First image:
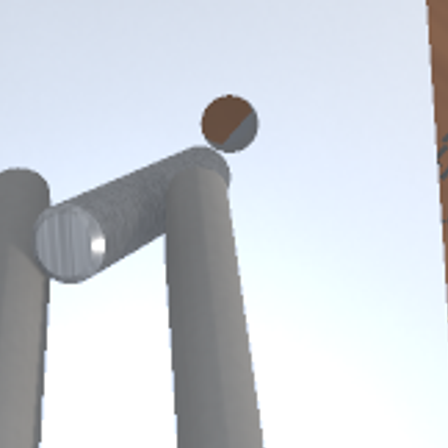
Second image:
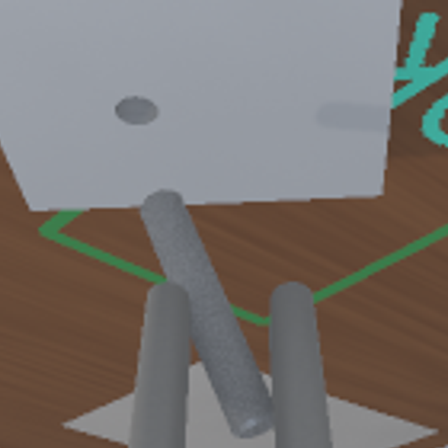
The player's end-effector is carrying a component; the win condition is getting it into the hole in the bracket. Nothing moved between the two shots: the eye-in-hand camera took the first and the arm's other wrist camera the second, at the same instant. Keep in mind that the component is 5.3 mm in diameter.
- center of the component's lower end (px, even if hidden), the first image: [203, 175]
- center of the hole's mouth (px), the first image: [229, 124]
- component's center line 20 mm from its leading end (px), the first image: [122, 215]
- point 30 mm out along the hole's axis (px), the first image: [267, 176]
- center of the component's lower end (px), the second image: [159, 201]
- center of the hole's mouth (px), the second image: [136, 111]
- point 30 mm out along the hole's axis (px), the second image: [121, 312]
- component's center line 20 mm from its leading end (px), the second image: [220, 342]
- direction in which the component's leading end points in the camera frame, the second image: [-0.37, -0.75, 0.55]
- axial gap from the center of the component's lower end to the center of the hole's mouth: 16.2 mm
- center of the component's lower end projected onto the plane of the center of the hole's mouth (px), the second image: [165, 99]
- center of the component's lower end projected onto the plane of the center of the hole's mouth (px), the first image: [191, 147]
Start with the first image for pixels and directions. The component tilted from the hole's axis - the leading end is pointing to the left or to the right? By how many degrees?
right, 21.7 degrees
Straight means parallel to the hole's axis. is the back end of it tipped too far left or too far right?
left
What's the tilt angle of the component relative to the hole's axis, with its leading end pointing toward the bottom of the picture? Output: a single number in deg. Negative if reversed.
0.7
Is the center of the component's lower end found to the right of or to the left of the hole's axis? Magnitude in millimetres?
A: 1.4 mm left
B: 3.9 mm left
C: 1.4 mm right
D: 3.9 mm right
B
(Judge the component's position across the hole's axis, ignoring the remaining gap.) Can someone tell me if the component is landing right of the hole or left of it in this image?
It's landing left of it.
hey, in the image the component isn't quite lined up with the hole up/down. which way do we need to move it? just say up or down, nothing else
up
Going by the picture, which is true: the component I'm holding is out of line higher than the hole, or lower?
lower
